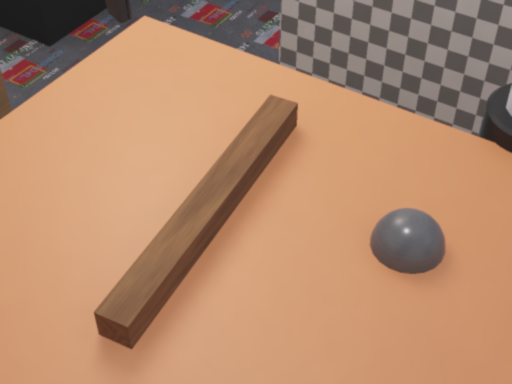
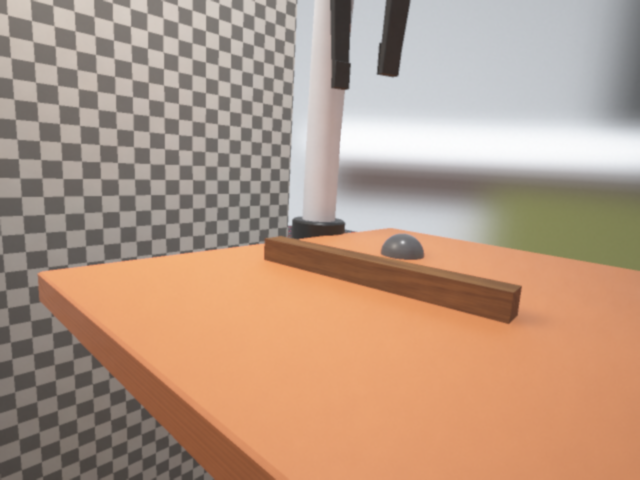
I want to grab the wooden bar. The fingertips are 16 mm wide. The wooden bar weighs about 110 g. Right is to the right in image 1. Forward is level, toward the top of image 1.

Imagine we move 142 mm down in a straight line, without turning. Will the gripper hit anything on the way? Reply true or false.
false
